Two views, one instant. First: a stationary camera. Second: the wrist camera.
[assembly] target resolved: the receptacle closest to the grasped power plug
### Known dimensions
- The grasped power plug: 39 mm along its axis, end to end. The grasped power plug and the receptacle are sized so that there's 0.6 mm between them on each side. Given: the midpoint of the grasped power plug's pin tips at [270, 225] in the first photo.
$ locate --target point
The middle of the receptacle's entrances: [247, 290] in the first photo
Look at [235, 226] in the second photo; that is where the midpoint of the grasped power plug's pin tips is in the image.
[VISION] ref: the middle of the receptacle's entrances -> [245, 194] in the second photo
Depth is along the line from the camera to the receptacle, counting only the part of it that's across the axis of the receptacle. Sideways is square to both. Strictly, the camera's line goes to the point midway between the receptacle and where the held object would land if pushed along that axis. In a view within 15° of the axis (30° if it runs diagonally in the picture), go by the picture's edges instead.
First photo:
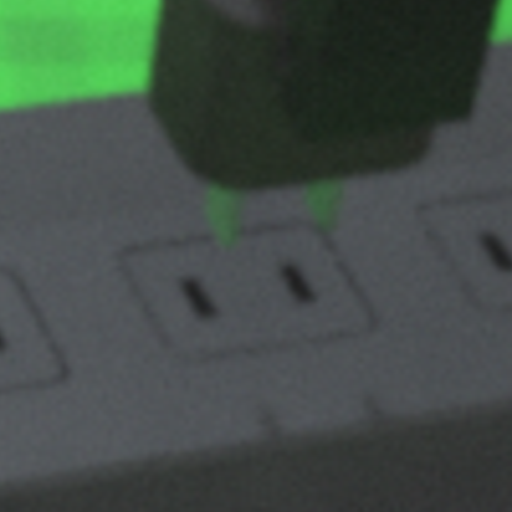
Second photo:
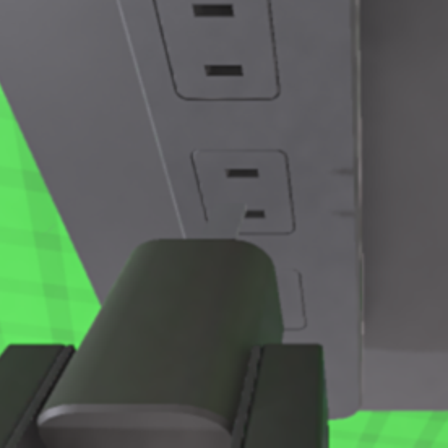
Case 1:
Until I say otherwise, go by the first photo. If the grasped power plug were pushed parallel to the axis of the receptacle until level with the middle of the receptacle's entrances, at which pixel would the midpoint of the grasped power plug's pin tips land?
[258, 292]

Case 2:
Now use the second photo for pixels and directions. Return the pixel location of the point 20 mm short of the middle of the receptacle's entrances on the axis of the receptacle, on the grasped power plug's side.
[219, 271]

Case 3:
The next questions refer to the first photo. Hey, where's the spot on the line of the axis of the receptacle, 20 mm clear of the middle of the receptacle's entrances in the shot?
[269, 158]

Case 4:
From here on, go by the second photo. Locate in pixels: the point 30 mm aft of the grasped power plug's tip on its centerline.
[181, 388]

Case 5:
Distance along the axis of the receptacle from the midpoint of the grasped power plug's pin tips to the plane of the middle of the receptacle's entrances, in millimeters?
10.3 mm

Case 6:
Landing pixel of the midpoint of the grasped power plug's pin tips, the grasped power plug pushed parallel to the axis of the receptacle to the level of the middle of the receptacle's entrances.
[248, 190]

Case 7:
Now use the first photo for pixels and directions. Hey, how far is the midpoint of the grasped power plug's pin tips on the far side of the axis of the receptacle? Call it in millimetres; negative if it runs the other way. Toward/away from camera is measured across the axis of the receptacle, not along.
-0.1
